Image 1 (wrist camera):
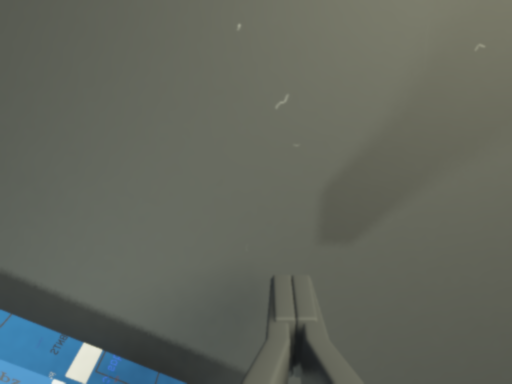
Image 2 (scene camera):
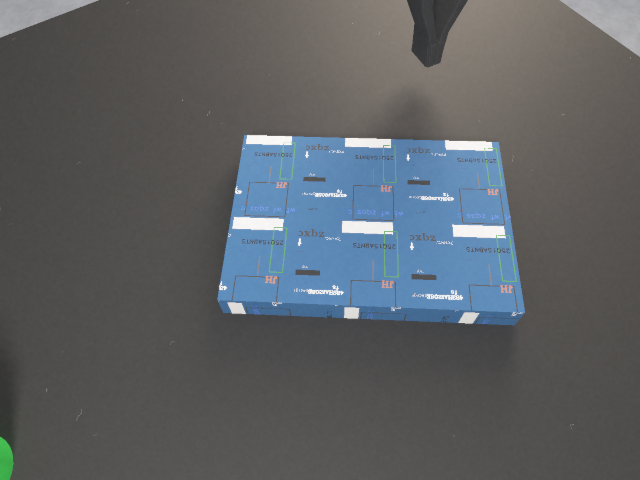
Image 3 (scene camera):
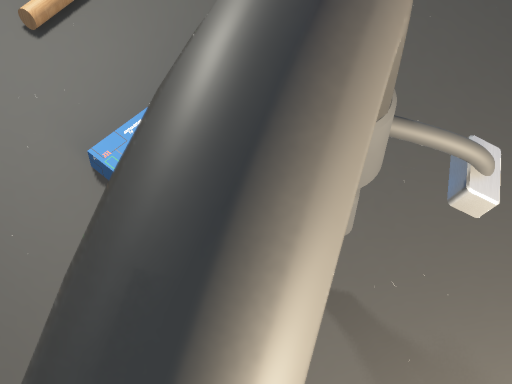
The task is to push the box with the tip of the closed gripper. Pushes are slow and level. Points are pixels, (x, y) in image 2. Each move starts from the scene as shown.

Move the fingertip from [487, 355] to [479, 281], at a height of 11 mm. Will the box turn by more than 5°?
Yes.

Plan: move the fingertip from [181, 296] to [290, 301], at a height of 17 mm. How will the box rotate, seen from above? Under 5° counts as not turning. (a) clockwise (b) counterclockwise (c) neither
b

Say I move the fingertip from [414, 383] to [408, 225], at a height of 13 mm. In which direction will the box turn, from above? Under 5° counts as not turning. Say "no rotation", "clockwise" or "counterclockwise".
counterclockwise

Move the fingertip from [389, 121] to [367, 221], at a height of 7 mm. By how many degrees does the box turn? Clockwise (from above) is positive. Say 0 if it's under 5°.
0

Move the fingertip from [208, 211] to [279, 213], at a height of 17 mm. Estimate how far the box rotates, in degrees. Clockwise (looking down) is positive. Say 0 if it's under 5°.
0

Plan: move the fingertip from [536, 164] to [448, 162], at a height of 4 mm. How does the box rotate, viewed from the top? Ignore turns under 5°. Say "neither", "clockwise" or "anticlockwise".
anticlockwise

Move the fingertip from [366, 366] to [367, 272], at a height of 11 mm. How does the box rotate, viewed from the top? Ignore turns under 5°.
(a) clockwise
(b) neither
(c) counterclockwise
b

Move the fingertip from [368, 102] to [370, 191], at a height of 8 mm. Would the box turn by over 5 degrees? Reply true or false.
false

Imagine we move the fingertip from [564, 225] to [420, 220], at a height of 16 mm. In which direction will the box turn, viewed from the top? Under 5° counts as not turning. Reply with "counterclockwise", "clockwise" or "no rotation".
no rotation

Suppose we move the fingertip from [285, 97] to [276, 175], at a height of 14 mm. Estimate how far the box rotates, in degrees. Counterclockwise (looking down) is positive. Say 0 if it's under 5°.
17

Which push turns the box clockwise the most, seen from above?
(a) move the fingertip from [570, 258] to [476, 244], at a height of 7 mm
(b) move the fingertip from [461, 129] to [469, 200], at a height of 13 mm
(b)
